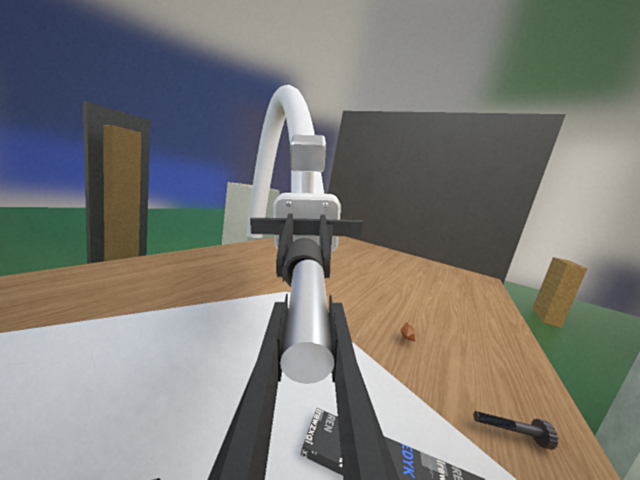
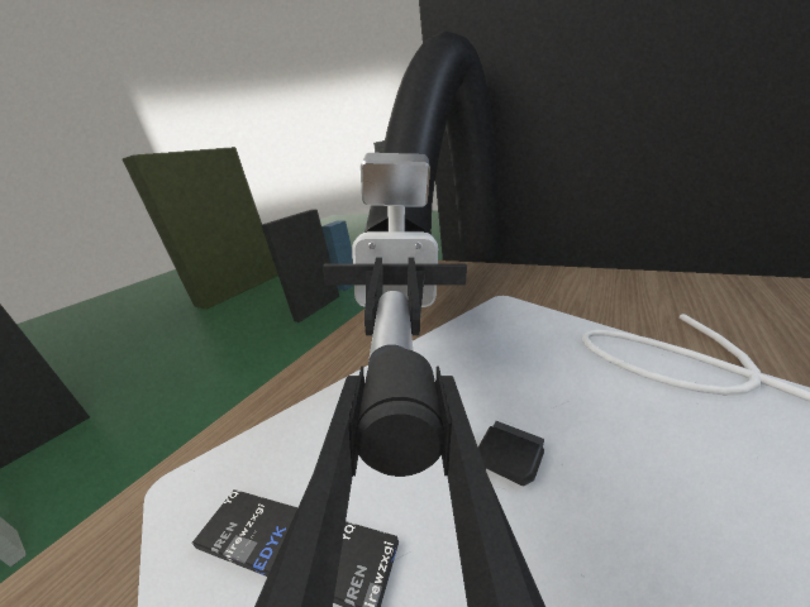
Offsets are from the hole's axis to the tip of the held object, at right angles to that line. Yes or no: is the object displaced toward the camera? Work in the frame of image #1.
Yes

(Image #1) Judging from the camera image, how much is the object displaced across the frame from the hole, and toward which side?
3 mm toward the right
